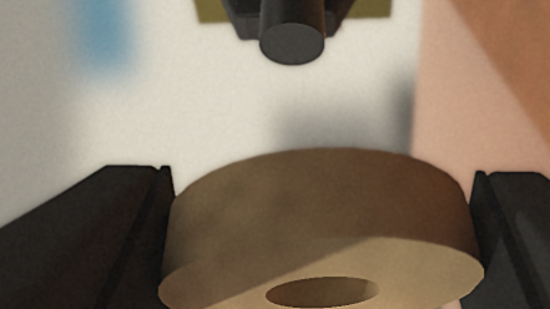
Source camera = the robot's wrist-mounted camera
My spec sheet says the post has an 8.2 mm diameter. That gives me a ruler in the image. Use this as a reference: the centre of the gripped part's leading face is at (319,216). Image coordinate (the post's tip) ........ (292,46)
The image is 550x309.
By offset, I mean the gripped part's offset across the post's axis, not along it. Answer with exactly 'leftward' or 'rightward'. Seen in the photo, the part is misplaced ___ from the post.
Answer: rightward

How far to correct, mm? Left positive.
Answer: 2.8 mm
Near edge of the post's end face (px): (291,22)
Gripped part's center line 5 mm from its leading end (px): (322,271)
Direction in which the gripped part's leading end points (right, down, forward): [-0.06, -0.78, 0.63]
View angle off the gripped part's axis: 68°
